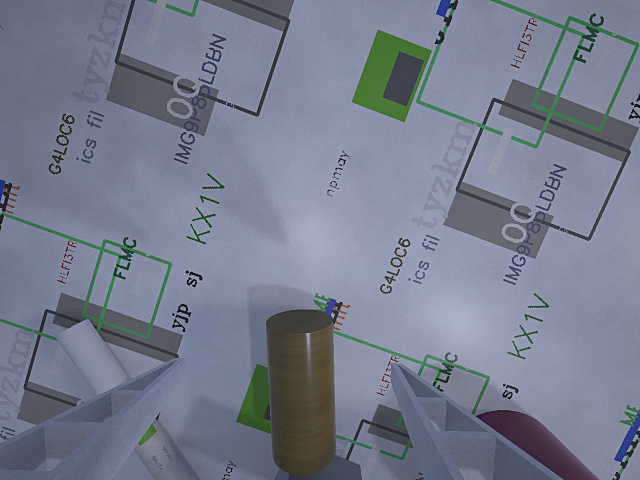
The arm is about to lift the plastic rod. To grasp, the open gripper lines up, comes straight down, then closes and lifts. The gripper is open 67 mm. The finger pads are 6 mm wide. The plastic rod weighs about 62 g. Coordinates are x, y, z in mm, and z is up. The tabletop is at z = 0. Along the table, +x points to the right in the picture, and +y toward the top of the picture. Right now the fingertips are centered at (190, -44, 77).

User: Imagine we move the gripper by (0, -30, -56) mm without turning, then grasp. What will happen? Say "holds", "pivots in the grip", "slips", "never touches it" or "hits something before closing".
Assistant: holds

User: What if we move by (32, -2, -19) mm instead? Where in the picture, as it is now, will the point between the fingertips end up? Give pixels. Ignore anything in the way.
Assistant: (375, 348)

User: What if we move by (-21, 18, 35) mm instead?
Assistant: (168, 375)
